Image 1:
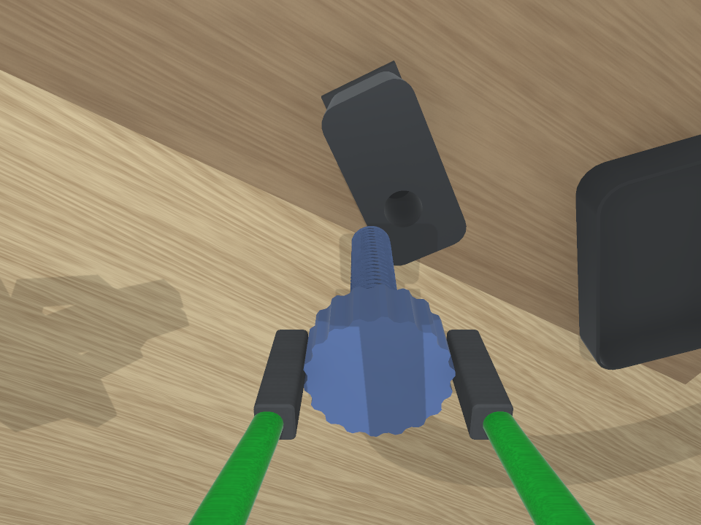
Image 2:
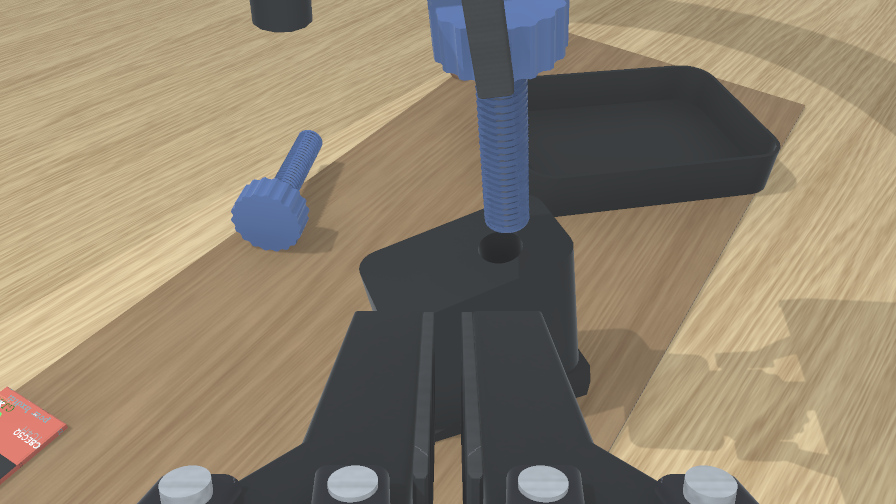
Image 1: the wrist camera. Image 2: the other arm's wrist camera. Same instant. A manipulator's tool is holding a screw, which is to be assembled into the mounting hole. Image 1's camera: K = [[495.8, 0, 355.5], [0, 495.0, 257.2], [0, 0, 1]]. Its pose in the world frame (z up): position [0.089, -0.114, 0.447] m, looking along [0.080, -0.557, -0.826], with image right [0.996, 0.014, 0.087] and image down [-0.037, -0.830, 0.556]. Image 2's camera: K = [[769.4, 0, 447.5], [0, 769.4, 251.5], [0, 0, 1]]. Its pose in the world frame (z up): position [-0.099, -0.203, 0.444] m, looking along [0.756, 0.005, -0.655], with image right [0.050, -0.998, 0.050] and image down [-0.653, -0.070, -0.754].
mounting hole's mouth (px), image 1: [403, 209]
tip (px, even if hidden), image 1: [370, 243]
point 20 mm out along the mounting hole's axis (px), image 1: [407, 223]
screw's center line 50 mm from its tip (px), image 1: [374, 310]
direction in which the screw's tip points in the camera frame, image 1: [0.00, -0.45, 0.90]
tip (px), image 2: [506, 218]
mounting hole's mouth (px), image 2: [500, 247]
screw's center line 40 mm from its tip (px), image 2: [503, 124]
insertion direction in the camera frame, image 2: [0.15, 0.69, 0.71]
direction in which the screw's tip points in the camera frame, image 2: [0.08, 0.69, 0.71]
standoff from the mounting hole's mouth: 29 mm
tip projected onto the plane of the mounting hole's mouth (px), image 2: [514, 275]
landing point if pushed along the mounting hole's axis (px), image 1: [369, 219]

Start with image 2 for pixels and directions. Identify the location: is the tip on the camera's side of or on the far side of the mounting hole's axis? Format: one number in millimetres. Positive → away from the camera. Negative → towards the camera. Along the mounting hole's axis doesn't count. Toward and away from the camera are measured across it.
-16

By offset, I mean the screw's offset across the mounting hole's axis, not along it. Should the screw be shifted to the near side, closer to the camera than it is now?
No

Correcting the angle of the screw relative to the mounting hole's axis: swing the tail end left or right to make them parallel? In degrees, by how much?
left, 4 degrees

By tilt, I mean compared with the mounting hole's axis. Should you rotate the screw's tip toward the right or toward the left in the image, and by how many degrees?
Toward the right, 4°

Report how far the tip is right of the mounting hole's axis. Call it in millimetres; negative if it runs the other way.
4

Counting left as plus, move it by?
4 mm

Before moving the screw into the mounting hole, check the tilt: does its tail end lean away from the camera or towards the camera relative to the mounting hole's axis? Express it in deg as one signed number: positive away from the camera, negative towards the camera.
0

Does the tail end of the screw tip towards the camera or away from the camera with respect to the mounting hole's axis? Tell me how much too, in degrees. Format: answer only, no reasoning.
0 degrees
